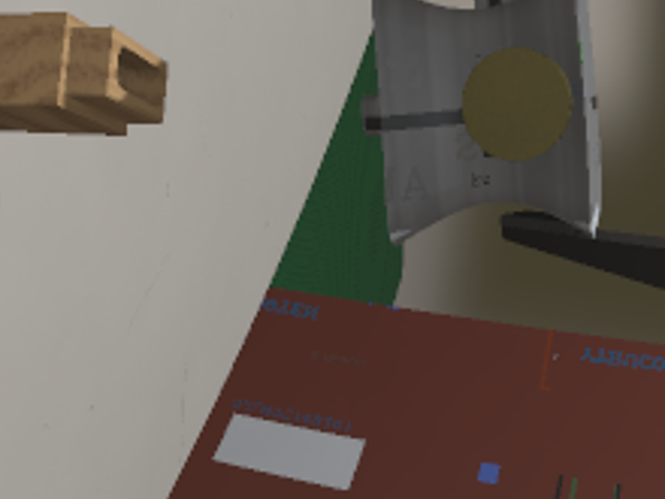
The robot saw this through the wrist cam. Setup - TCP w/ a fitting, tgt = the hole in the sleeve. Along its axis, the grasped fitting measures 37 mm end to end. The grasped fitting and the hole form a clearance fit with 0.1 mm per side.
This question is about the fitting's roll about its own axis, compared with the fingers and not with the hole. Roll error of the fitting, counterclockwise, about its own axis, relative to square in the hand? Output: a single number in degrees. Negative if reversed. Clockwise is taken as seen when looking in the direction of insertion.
0
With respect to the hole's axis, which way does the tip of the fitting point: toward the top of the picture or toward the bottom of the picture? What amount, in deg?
5° down
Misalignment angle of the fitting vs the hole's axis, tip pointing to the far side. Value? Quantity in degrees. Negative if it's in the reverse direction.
5
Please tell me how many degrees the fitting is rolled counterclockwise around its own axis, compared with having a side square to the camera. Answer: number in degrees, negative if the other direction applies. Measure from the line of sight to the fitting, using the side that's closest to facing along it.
0
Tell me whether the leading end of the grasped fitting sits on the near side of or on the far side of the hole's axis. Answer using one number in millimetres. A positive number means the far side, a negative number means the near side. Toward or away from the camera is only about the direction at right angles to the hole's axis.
16.4
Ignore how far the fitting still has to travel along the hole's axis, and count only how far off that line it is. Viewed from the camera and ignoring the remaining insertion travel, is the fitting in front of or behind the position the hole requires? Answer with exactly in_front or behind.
behind
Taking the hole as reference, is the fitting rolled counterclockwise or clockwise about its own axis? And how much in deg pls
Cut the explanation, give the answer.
12° counterclockwise
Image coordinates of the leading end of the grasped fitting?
[376, 114]
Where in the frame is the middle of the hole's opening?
[141, 78]
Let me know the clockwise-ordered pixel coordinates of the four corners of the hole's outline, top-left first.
[119, 42], [164, 71], [160, 110], [115, 85]
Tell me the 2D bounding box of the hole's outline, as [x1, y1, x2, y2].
[115, 42, 164, 110]
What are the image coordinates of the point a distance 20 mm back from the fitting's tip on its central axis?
[489, 105]
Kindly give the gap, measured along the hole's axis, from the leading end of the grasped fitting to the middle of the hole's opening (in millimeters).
37.3
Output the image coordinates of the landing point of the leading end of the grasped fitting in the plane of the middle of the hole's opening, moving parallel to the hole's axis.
[174, 110]
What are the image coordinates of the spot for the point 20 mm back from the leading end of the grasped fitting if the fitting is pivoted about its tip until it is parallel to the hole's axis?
[491, 116]
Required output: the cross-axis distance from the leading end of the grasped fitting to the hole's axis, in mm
17.3
